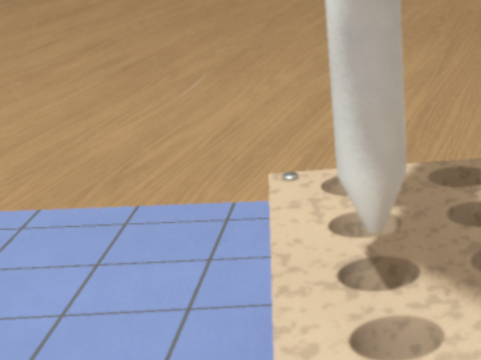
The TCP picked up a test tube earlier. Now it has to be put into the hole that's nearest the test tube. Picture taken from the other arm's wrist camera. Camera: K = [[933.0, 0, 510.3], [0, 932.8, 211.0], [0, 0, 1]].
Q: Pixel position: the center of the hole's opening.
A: (378, 273)

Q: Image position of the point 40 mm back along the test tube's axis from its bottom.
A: (364, 29)

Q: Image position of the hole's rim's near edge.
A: (379, 291)

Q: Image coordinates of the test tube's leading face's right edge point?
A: (383, 229)

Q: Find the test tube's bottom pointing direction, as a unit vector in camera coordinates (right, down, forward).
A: [-0.01, 0.93, 0.37]

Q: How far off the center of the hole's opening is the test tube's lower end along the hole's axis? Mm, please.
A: 9.2 mm

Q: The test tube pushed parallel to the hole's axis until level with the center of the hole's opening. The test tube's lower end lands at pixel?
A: (377, 271)

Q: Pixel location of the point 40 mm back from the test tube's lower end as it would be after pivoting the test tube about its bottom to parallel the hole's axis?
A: (364, 28)

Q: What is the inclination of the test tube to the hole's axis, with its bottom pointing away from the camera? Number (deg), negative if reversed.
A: 0.3

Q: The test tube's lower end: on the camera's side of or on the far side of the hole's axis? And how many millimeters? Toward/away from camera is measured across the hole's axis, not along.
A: Far side, 0.9 mm

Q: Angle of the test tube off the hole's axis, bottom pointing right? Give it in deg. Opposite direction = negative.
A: -0.1
